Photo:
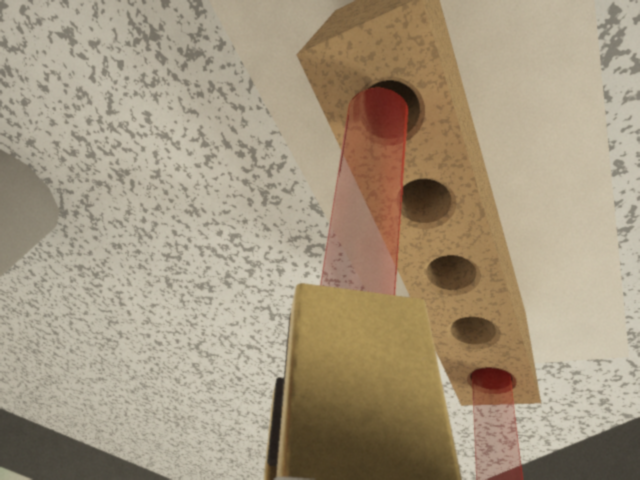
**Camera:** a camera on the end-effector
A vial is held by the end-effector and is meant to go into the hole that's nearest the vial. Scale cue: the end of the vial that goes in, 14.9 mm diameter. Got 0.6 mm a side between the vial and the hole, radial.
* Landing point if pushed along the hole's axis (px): (380, 102)

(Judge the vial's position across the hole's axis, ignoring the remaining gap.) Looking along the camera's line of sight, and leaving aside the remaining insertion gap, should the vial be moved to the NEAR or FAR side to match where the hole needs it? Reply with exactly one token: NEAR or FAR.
FAR
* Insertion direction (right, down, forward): [0.23, -0.63, 0.74]
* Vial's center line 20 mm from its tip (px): (370, 172)
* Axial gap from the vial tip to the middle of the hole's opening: 4.2 mm
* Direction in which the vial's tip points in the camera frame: [0.15, -0.87, 0.47]
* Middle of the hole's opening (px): (388, 112)

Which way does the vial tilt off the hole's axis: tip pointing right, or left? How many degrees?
7° left

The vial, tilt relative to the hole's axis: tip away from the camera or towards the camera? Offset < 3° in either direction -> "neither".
Towards
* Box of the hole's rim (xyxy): [357, 81, 419, 141]
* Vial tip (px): (377, 108)
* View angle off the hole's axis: 24°
